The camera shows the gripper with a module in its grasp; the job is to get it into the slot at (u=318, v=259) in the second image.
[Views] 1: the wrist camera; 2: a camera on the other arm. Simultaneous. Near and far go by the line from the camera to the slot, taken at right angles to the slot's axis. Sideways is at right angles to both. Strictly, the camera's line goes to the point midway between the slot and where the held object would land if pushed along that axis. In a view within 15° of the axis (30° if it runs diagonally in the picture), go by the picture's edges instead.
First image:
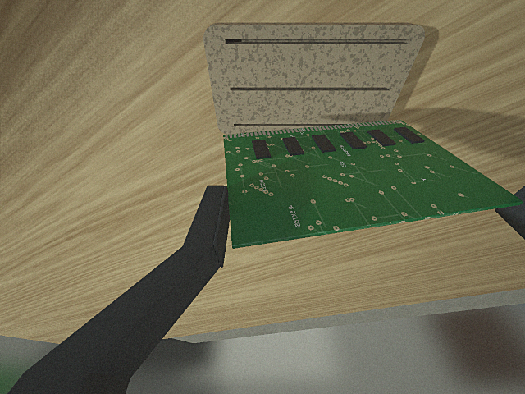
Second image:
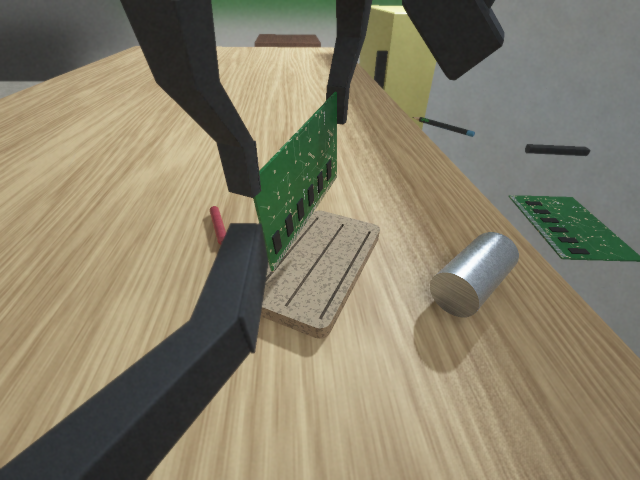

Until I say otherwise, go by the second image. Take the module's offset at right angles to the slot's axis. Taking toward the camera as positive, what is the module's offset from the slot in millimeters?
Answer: -4.1 mm
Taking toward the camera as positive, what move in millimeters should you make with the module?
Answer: 4.1 mm
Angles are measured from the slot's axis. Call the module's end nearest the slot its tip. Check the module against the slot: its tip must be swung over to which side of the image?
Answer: Left
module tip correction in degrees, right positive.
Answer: -3
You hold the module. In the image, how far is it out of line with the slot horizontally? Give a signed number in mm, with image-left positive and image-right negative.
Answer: +7.1 mm
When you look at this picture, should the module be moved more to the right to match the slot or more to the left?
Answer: right
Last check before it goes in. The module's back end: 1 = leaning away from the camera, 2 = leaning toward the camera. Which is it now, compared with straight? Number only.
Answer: 2
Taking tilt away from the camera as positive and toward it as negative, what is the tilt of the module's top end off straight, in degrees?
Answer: -9°
